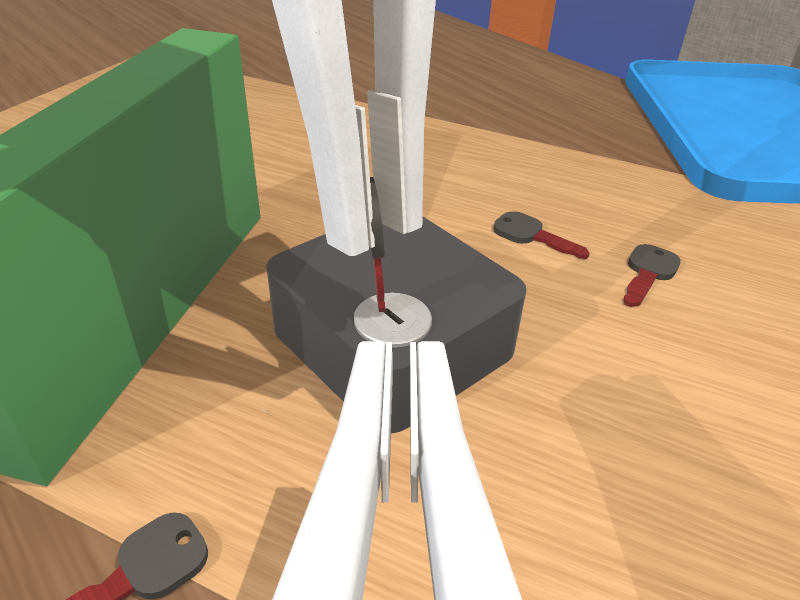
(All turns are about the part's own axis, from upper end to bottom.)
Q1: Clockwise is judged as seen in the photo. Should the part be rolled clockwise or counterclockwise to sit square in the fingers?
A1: counterclockwise

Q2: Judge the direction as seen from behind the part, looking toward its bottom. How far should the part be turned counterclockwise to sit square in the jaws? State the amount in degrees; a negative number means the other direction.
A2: 32

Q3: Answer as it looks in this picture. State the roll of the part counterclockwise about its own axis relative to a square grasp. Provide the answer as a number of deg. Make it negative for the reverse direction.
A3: -32
